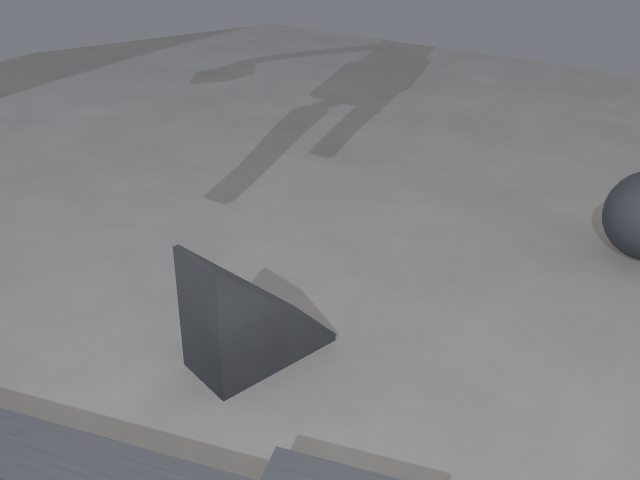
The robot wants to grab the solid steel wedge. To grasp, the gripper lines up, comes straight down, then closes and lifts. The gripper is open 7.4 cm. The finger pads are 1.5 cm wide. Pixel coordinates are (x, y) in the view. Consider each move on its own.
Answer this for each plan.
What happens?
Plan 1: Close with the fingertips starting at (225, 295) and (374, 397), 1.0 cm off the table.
It's held firmly, and lifts cleanly.
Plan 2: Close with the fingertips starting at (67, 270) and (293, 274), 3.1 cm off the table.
It slips out of the fingers as they lift.
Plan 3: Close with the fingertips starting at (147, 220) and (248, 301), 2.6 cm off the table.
A finger hits the solid steel wedge on the way in.
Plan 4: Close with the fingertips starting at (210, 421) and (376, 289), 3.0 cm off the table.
The fingers miss it, and close on air.
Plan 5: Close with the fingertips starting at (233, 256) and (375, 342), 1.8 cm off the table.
A finger catches its edge, and pushes it aside.
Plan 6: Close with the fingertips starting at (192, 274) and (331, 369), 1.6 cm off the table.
It's held firmly, and lifts cleanly.
